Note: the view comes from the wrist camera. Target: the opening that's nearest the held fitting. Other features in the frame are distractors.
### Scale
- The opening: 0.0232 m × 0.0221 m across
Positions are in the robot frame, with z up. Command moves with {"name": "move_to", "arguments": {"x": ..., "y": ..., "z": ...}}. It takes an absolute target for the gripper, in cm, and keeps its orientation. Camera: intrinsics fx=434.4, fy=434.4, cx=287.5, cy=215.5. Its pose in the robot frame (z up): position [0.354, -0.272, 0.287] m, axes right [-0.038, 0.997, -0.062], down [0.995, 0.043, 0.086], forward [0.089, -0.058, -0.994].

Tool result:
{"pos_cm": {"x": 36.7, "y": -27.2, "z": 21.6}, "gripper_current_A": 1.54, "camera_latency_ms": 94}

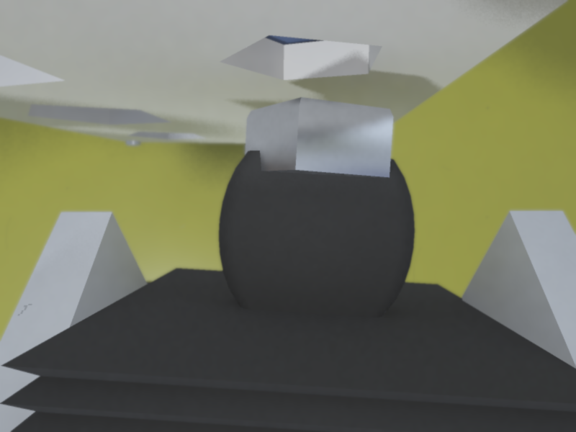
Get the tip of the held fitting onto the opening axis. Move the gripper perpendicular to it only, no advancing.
{"name": "move_to", "arguments": {"x": 36.7, "y": -27.5, "z": 22.0}}
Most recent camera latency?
94 ms
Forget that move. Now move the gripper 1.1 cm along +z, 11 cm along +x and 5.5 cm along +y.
{"name": "move_to", "arguments": {"x": 47.7, "y": -21.7, "z": 22.7}}
